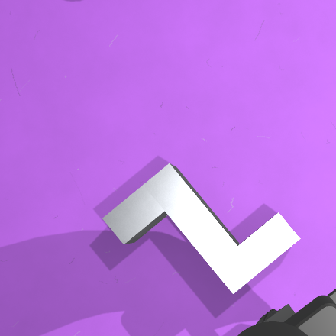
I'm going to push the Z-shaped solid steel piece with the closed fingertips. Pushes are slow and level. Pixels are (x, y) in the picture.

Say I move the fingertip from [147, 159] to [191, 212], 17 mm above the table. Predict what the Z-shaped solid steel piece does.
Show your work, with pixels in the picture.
In the picture, it goes mostly down.
The center of mass is at [203, 228].
The push's line passes through the center of mass.
Pushing down, through the center of mass, slides it with almost no turn.
Answer: It slides along with almost no turn.
